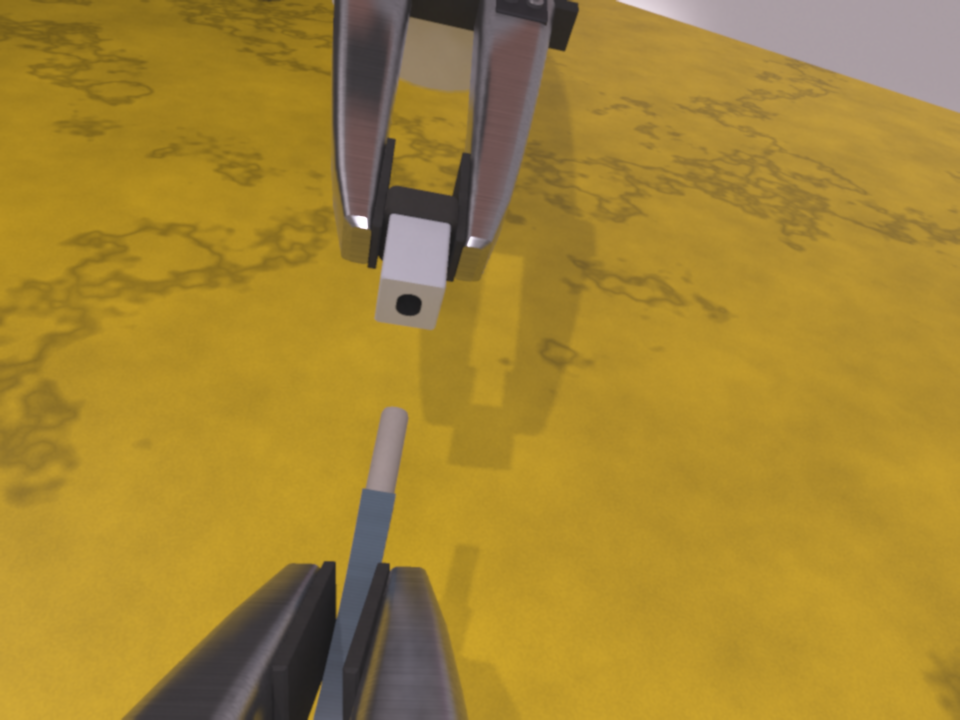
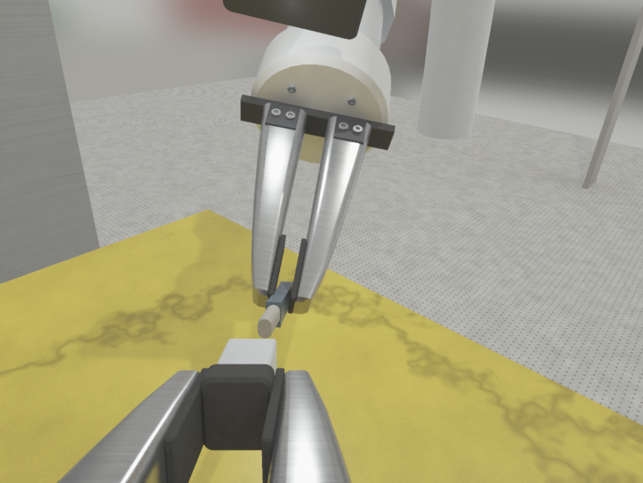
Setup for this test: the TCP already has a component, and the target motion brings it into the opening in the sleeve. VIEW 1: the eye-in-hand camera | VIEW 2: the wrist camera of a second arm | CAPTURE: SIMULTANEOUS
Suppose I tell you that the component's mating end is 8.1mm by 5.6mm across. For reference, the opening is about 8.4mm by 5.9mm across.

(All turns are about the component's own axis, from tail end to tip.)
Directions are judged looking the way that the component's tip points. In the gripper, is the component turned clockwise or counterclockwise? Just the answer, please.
clockwise
